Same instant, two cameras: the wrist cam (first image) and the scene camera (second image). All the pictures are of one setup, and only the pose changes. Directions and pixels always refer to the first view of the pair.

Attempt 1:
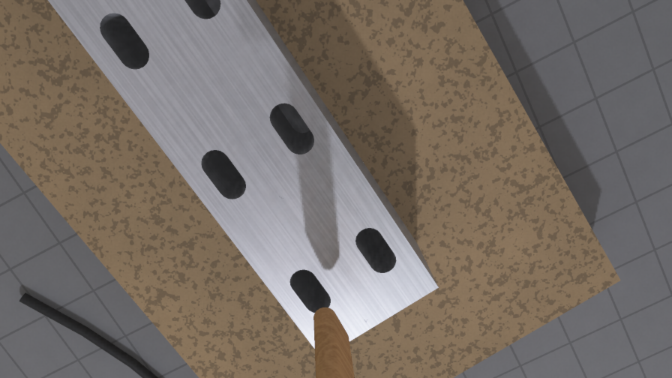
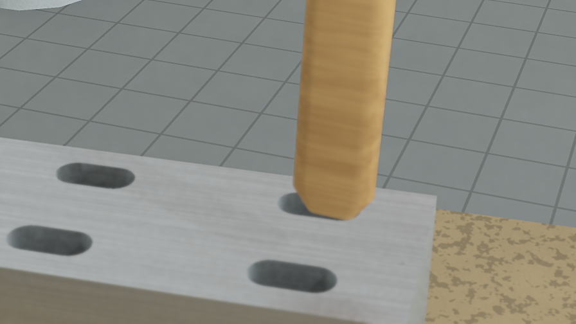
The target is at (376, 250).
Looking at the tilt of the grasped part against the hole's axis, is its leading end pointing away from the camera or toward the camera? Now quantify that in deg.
2 degrees toward
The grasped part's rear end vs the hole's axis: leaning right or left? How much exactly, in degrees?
1 degree right
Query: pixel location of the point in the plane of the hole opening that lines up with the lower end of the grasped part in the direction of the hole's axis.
(329, 300)

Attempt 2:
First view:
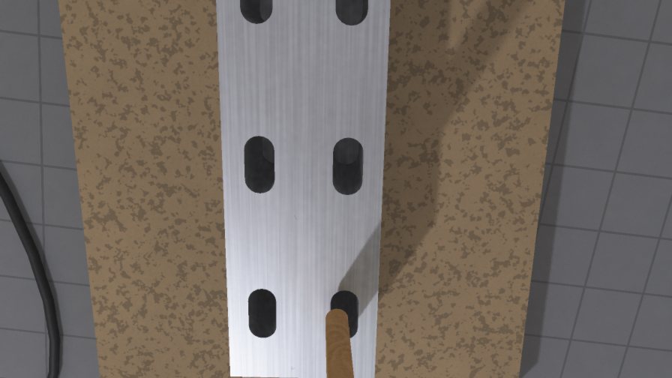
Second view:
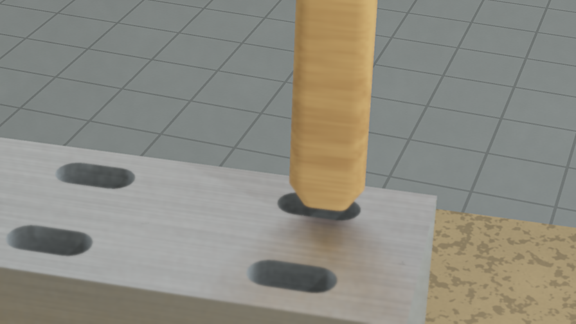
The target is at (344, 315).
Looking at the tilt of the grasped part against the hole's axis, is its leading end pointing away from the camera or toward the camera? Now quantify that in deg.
0 degrees
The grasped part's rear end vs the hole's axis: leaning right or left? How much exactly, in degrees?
2 degrees right
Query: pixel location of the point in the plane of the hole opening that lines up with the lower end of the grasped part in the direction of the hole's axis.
(336, 320)

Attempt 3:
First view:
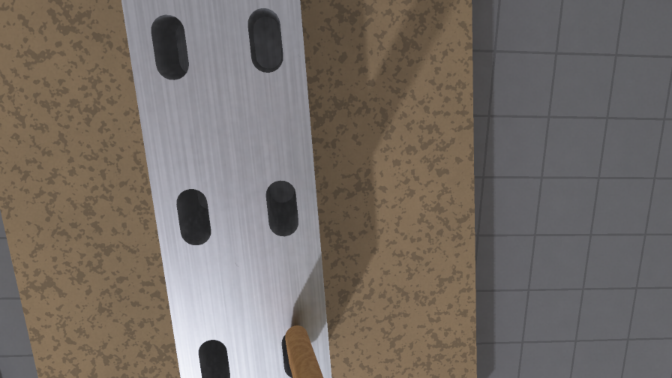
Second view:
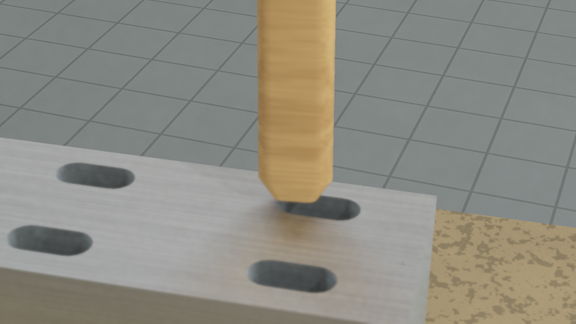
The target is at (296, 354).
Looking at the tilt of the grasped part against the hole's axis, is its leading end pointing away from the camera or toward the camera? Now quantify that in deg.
3 degrees away
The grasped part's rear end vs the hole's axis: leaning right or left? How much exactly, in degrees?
6 degrees right
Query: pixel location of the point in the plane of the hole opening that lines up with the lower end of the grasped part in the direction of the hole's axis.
(296, 340)

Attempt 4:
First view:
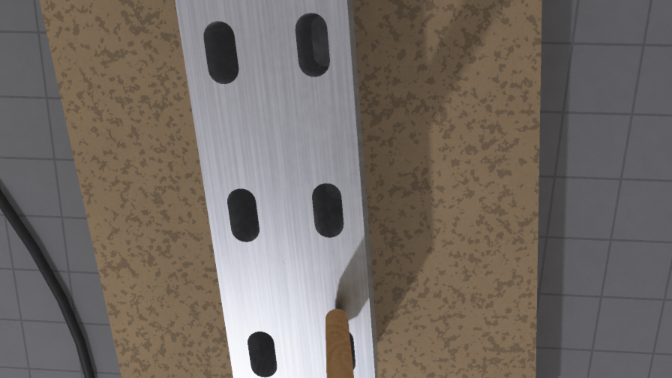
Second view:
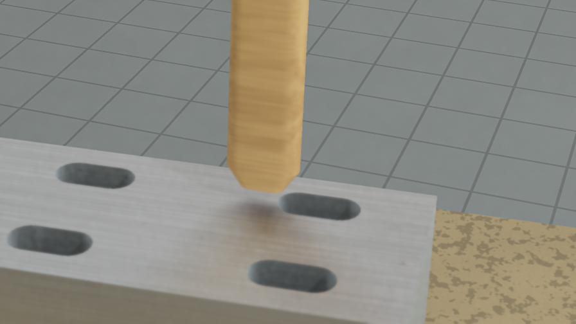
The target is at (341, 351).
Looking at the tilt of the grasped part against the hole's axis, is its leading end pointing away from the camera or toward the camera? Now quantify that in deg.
1 degree away
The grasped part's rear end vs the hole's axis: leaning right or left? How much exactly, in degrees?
6 degrees right
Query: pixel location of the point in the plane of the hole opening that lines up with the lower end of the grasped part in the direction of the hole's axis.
(336, 319)
